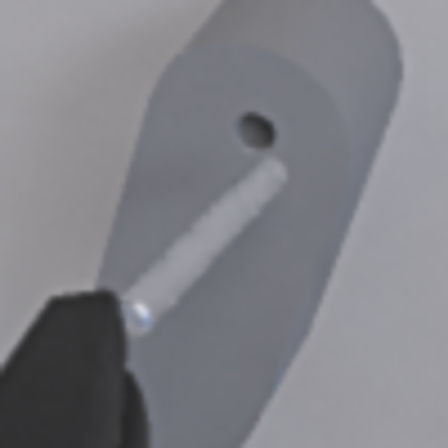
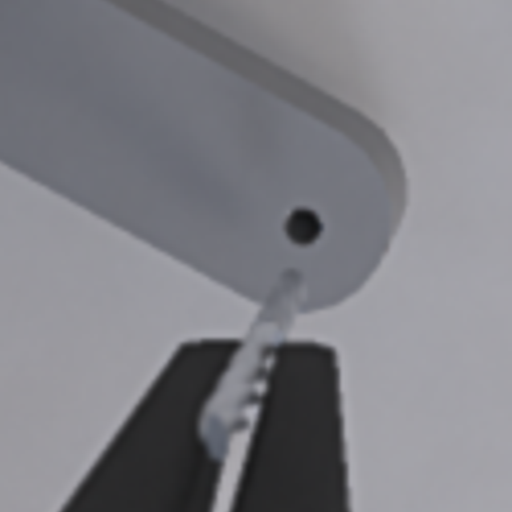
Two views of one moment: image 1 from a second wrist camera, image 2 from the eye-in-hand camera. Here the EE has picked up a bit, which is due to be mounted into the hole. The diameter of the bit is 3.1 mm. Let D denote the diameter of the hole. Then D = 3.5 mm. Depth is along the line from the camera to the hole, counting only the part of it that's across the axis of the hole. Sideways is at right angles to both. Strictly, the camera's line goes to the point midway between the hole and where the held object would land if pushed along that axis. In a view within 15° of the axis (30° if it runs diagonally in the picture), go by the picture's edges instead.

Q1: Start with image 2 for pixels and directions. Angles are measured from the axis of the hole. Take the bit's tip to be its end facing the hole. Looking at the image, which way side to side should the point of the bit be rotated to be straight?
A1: Right
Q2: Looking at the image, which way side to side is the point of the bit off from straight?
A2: Left
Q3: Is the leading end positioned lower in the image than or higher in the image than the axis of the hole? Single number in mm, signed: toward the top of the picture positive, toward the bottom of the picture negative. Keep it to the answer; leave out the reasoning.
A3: -4
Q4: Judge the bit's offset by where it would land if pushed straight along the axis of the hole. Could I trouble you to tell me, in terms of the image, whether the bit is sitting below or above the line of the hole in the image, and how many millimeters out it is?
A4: Below, 4 mm
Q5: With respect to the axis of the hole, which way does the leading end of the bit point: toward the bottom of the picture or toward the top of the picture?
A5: Down
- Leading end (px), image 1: (270, 171)
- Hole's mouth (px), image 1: (254, 133)
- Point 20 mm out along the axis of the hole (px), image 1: (171, 248)
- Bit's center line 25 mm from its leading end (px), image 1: (139, 309)
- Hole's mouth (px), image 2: (302, 226)
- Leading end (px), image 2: (292, 285)
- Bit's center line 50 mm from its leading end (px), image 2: (233, 404)
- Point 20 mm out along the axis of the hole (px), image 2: (268, 267)
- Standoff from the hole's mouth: 8 mm
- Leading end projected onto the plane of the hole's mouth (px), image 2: (304, 269)
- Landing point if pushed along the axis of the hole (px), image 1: (298, 130)
